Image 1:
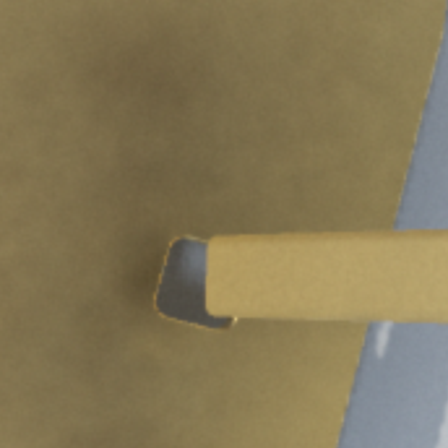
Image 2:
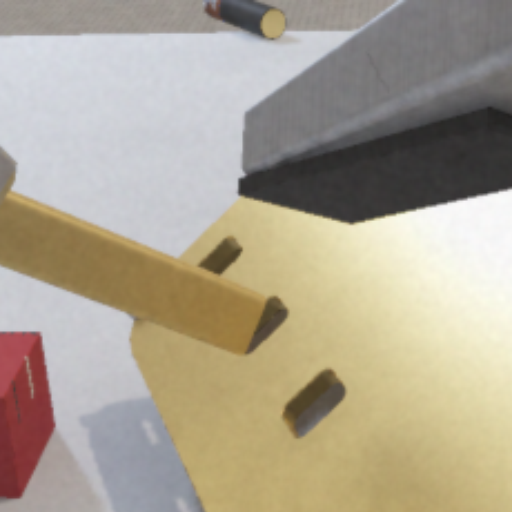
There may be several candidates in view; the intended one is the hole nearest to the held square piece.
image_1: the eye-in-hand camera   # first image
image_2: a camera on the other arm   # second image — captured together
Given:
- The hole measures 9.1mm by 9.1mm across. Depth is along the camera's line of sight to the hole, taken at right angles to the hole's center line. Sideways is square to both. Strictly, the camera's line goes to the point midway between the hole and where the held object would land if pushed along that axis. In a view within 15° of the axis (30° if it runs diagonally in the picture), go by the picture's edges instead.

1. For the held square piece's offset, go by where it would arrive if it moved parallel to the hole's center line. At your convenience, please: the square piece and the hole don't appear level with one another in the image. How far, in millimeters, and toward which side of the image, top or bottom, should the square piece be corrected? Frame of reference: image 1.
Toward the bottom, 0.7 mm

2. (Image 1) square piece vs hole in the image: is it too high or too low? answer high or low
high

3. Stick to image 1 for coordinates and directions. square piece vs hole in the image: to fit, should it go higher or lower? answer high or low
low

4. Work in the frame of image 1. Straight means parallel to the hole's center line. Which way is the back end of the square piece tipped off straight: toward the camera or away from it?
The back end is tipped away from the camera.

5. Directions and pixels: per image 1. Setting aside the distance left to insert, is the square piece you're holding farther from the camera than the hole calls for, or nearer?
Nearer

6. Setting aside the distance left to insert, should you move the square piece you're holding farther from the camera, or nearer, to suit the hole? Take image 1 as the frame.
Farther

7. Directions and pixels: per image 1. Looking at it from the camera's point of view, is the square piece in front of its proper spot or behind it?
front

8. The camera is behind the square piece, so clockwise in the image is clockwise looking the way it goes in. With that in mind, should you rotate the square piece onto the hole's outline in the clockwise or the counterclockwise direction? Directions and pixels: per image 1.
Rotate it in the clockwise direction.

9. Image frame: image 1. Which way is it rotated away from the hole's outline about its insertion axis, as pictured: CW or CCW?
CCW
